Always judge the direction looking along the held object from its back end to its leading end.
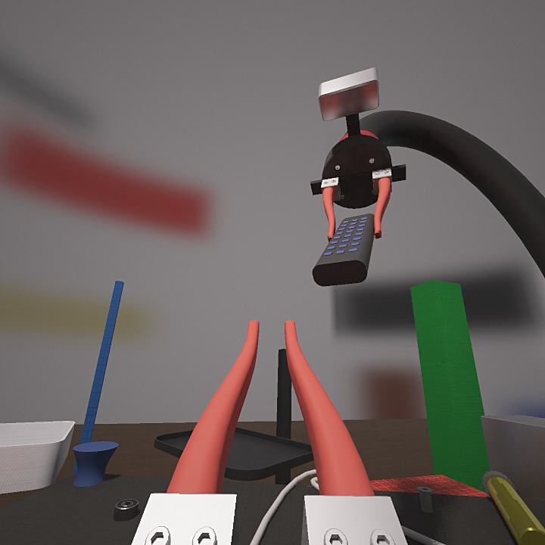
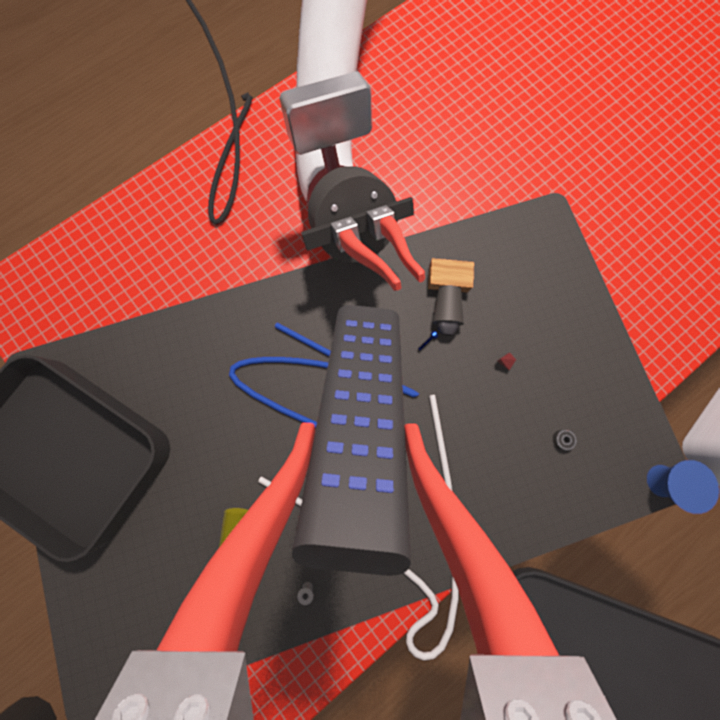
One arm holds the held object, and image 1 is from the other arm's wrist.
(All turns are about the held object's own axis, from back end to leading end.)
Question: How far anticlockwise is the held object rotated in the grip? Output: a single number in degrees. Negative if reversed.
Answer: -5
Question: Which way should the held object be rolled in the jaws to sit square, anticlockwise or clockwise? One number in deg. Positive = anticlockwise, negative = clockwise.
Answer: 5
